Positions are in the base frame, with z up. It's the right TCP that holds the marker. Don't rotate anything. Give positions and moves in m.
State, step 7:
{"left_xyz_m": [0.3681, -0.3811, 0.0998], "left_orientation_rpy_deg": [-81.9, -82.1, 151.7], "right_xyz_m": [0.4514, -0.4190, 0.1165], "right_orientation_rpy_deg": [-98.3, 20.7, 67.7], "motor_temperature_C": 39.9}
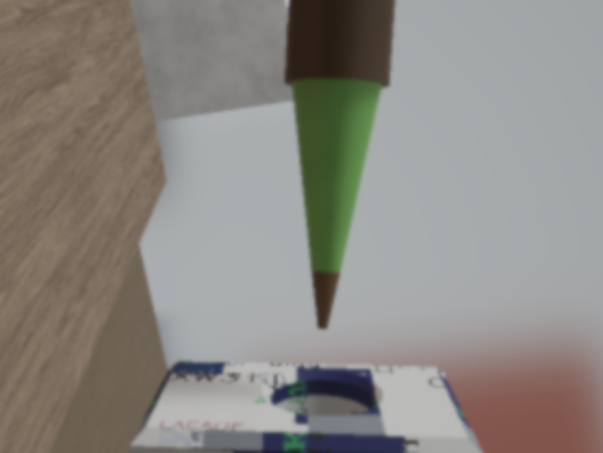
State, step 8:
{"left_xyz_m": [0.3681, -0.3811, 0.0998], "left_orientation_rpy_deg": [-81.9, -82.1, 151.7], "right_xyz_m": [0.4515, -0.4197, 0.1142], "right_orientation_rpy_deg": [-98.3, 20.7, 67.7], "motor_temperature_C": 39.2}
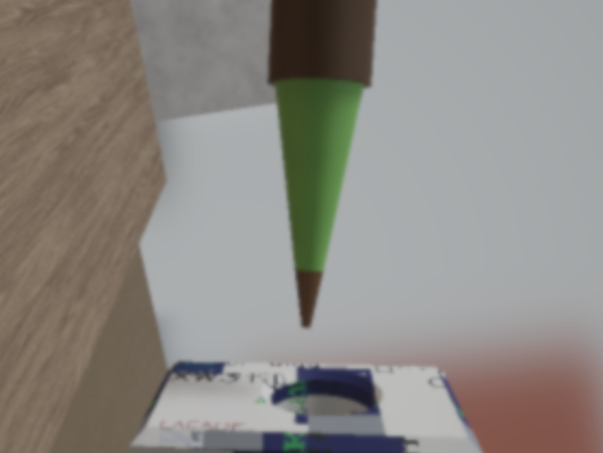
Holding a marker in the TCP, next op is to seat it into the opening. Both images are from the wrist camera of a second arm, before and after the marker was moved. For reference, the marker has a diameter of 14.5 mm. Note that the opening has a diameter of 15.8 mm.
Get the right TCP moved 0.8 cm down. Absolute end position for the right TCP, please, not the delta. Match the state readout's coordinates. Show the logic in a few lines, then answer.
Now at [0.4515, -0.4197, 0.1142]
Move by [0.0000, 0.0000, -0.0080]
x: 0.4515 + 0.0000 = 0.4515
y: -0.4197 + 0.0000 = -0.4197
z: 0.1142 - 0.0080 = 0.1062
Final answer: [0.4515, -0.4197, 0.1062]
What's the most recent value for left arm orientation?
[-81.9, -82.1, 151.7]
